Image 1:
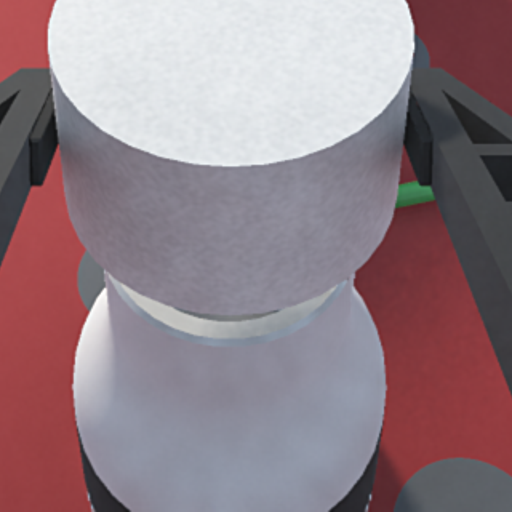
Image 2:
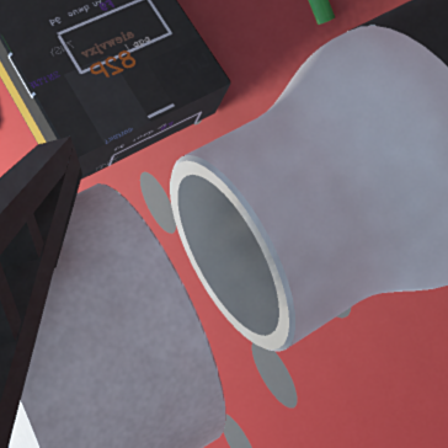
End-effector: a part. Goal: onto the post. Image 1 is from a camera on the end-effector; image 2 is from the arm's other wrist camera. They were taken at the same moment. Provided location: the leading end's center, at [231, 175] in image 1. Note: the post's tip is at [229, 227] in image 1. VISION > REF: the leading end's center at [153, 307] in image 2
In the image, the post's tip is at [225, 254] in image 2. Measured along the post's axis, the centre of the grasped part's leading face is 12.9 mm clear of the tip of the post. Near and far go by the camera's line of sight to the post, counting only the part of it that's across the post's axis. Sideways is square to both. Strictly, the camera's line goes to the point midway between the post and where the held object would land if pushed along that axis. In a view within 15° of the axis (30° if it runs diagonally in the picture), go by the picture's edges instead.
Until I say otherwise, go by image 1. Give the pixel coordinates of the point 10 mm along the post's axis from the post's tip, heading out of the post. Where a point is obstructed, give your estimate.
[229, 171]

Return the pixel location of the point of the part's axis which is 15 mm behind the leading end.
[230, 71]

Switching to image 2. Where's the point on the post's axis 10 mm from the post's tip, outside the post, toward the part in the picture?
[163, 290]

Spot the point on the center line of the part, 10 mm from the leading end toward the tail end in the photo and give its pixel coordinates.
[82, 346]

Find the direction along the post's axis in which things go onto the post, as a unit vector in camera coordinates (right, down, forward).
[0.82, -0.34, 0.46]

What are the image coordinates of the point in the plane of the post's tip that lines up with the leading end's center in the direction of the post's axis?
[235, 259]

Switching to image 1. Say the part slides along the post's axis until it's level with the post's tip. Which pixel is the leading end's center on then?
[231, 248]

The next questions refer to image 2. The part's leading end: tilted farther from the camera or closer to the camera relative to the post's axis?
Closer

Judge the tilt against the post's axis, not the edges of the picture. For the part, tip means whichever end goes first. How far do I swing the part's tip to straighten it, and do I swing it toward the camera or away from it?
3°, away from the camera

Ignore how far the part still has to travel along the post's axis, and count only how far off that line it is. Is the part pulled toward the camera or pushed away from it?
pulled

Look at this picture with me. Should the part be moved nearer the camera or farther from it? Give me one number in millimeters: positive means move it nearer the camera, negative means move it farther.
-2.4 mm

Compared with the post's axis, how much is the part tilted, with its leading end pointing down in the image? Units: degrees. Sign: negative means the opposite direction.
2

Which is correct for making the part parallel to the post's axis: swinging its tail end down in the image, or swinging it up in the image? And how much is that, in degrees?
2° down

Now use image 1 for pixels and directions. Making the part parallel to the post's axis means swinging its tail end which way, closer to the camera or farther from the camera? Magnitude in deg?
3° closer

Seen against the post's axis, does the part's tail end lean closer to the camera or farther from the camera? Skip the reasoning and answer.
Farther
